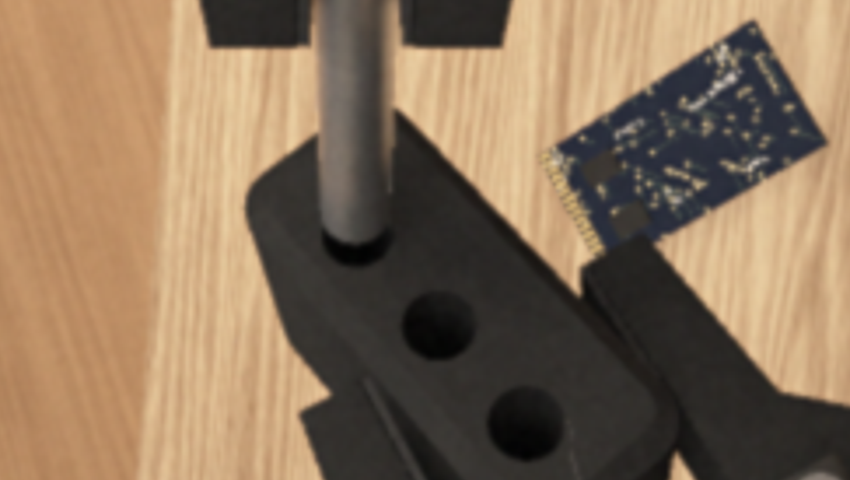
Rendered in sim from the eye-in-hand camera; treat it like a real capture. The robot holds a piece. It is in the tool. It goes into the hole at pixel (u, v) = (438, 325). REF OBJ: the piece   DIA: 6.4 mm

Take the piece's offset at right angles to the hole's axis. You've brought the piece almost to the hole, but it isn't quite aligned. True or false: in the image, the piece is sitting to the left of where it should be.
True

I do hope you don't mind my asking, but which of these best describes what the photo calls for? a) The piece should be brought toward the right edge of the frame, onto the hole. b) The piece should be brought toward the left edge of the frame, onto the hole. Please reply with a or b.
a

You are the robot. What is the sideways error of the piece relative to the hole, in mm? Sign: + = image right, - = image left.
-5.6 mm

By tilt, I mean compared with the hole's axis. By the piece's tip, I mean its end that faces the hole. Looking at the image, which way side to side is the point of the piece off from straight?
Left

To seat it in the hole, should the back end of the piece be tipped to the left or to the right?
left

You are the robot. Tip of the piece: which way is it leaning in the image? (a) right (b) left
b

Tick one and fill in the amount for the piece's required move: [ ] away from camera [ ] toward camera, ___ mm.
Toward camera, 11.2 mm

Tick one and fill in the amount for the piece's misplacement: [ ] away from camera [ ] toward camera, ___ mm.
Away from camera, 11.2 mm
